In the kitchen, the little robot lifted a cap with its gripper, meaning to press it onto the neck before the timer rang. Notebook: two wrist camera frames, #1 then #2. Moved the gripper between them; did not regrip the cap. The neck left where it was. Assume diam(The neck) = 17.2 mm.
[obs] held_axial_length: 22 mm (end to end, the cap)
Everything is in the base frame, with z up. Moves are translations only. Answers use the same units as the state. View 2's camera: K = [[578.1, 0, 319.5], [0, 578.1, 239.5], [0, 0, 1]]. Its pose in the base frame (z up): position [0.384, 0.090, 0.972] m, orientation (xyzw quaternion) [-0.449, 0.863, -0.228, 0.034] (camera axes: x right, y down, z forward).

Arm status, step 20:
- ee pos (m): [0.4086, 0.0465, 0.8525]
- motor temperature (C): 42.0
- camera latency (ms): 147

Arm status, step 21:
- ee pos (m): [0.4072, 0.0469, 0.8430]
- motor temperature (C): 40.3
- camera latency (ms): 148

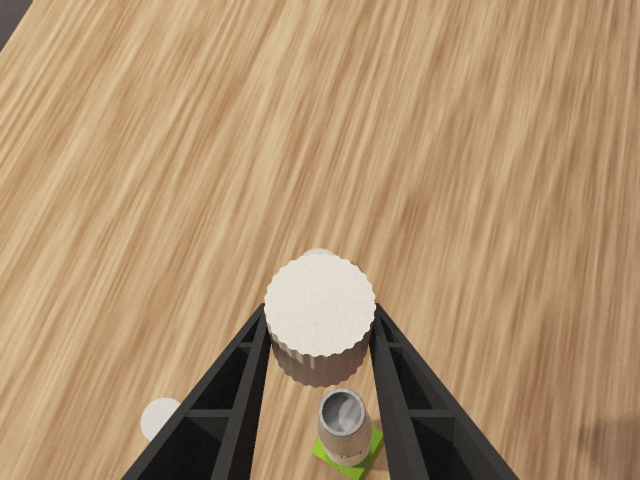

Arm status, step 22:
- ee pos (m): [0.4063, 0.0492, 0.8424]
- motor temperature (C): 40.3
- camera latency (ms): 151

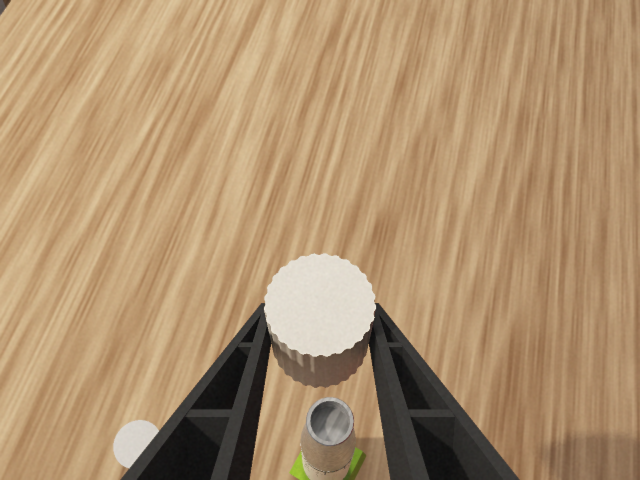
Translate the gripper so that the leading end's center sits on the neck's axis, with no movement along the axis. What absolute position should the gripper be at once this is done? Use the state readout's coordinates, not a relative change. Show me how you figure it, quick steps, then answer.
Now at [0.4063, 0.0492, 0.8424]
Move by [-0.0025, -0.0032, 0.0006]
x: 0.4063 - 0.0025 = 0.4038
y: 0.0492 - 0.0032 = 0.0460
z: 0.8424 + 0.0006 = 0.8430
Answer: [0.4038, 0.0460, 0.8430]
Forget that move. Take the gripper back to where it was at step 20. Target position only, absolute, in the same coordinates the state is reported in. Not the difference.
[0.4086, 0.0465, 0.8525]
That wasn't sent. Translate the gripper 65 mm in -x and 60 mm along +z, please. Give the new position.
[0.3413, 0.0492, 0.9024]
